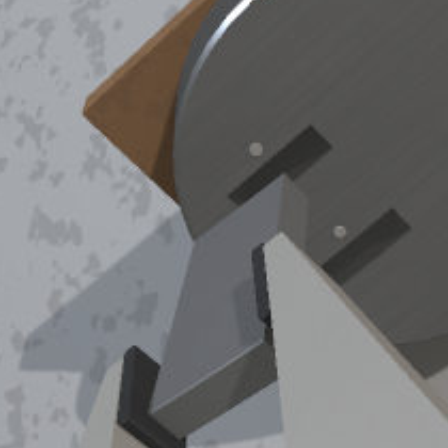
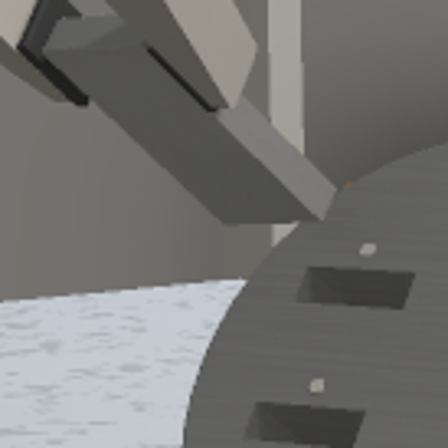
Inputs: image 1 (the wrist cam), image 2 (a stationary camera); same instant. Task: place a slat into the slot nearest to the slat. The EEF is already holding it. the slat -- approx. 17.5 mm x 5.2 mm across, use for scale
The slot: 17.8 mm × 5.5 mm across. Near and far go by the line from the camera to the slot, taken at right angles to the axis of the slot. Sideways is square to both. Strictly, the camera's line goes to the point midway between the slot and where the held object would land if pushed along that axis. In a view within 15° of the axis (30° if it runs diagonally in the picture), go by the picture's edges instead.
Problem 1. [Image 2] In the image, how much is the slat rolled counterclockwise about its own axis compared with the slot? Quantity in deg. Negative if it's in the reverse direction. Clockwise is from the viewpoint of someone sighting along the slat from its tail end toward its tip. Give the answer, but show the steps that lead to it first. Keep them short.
Across its tip, its midline runs from [273, 224] to [288, 191]
Matched to the slot, that would run from [273, 224] to [288, 191]
So it's rolled about 0°
Final answer: 0
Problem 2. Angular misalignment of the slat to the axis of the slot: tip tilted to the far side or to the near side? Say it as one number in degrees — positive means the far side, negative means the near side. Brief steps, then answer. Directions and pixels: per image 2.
Tip at [280, 208]
30 mm back along its center line: [142, 74]
If it were straight, that would be at [159, 86]
The difference has a component of 22.6 px to the far side
At about 5.37 px/mm, that's 22.6 / 5.37 = 4.2 mm
Its tail end leans asin(4.2 / 30) = 8° that way, so its tip points to the near side
Final answer: -8
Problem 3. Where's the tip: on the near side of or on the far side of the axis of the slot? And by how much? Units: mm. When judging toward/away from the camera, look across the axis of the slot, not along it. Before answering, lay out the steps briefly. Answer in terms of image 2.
Image 2: tip at [280, 208], slot at [354, 287]
Image 1: tip at [250, 219], slot at [279, 172]
Let g be the gap along the axis, d the offset away from image 2's camera, and s the offset downward in image 2
s ≈ -0.5 mm
In image 2 it looks 14.2 mm out along the axis: 0.69 g + 0.73 d = 14.2
In image 1 it looks -5.4 mm across the axis (right is positive): -1.0 d - 0.01 s = -5.4
Solving: g = 14.9 mm, d = 5.4 mm
Final answer: Far side, 5.4 mm
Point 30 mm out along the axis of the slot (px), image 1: [298, 267]
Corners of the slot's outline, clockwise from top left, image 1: [226, 196], [310, 124], [333, 147], [250, 218]
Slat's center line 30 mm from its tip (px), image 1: [228, 344]
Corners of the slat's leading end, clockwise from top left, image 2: [239, 193], [337, 189], [323, 223], [225, 226]
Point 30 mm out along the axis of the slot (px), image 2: [239, 172]
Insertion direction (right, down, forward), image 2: [0.41, 0.53, 0.75]
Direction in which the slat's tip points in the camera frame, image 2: [0.50, 0.58, 0.65]
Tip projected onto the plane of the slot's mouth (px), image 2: [336, 264]
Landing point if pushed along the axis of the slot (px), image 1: [245, 175]
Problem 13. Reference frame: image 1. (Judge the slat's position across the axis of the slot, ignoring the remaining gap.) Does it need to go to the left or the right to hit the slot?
right
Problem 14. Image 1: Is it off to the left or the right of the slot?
left
